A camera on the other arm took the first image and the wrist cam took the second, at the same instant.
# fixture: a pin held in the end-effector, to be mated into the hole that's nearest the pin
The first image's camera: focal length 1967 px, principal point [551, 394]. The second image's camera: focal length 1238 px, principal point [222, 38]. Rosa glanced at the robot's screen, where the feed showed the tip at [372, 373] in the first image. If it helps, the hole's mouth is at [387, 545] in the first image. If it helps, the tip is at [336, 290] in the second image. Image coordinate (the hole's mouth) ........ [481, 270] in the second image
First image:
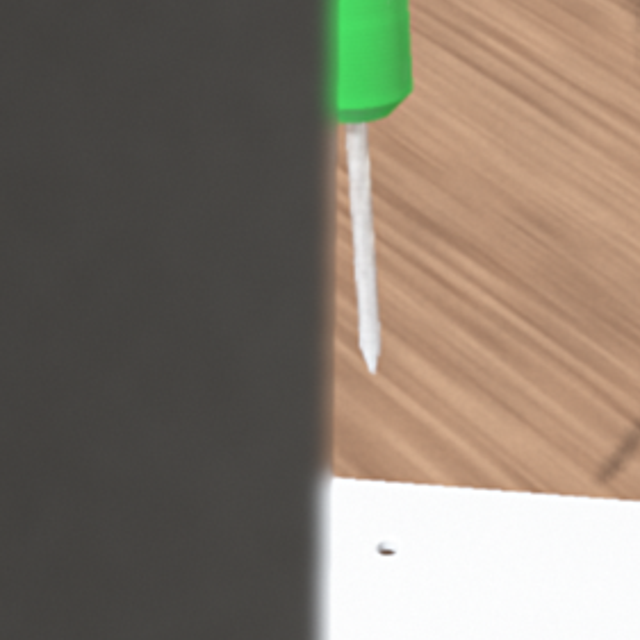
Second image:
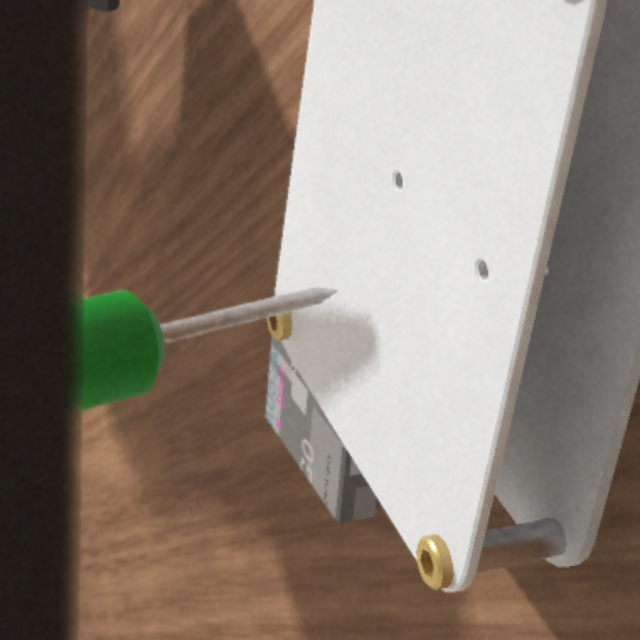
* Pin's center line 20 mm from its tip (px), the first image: [359, 179]
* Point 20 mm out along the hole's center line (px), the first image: [383, 401]
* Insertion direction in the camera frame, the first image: [-0.04, 0.75, 0.66]
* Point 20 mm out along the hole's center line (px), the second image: [337, 288]
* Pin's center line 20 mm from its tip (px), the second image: [197, 325]
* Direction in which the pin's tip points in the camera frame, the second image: [0.81, -0.07, 0.58]
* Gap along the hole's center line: 21 mm
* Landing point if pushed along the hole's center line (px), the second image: [493, 271]
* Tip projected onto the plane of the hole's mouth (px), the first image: [376, 527]
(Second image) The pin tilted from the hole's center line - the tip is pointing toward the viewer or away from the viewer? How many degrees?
15 deg away
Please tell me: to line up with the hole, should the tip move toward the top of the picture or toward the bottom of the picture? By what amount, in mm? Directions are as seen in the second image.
0 mm
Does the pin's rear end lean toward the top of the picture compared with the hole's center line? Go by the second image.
No
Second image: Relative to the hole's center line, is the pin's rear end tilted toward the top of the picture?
No
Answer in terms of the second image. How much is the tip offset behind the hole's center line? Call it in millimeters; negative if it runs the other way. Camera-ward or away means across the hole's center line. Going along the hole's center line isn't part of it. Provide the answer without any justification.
-3
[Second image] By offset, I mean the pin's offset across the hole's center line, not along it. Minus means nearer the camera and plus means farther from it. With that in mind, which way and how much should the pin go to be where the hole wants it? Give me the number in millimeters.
+3 mm
